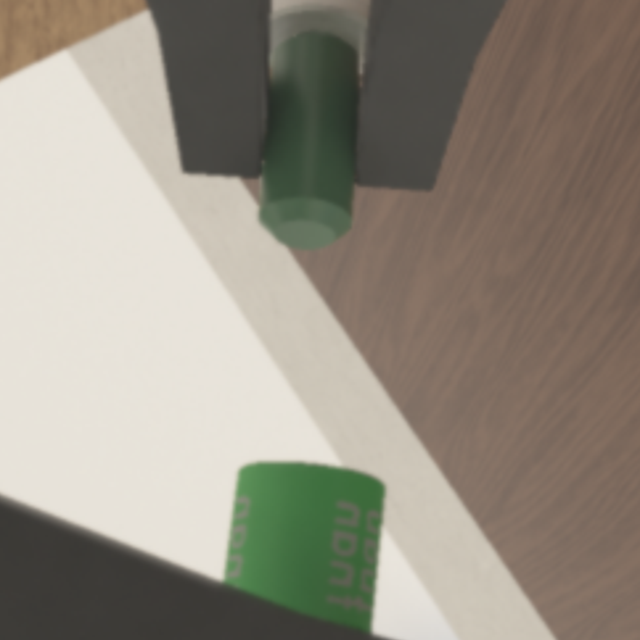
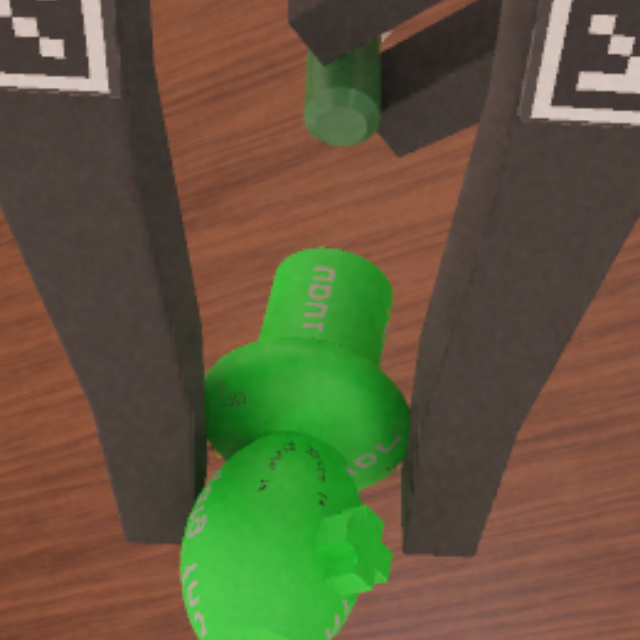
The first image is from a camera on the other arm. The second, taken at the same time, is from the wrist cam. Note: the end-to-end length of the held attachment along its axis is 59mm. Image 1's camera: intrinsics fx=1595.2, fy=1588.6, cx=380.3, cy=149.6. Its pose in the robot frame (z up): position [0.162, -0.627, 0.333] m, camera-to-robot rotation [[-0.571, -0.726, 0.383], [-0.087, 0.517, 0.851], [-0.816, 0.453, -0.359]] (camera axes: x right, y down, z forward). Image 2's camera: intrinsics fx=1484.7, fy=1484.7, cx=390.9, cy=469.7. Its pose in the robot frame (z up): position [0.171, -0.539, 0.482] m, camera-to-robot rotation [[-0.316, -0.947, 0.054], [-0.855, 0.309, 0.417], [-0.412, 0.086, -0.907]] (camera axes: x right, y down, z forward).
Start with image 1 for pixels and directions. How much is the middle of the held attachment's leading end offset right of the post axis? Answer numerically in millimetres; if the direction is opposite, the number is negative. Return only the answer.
+2.9

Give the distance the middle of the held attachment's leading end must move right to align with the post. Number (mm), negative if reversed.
-2.9

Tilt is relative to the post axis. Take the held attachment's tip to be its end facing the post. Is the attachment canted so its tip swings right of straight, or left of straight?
Right

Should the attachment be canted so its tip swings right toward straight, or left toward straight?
Left

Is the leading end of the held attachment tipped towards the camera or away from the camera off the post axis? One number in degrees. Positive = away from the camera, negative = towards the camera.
-8

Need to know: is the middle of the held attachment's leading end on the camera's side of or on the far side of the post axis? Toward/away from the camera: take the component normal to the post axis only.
far side

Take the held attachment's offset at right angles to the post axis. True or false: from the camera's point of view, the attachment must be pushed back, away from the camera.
False
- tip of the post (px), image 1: (303, 235)
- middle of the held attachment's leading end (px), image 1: (312, 477)
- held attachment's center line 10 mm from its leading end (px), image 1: (301, 565)
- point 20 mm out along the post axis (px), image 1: (292, 386)
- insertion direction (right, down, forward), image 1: [0.04, -0.86, 0.52]
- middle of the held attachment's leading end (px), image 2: (334, 288)
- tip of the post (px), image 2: (341, 126)
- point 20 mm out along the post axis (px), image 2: (338, 219)
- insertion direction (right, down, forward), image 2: [0.00, -0.81, 0.59]
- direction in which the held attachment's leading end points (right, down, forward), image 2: [0.15, -0.82, 0.56]
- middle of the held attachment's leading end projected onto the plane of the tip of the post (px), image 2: (339, 145)
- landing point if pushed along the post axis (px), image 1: (326, 246)
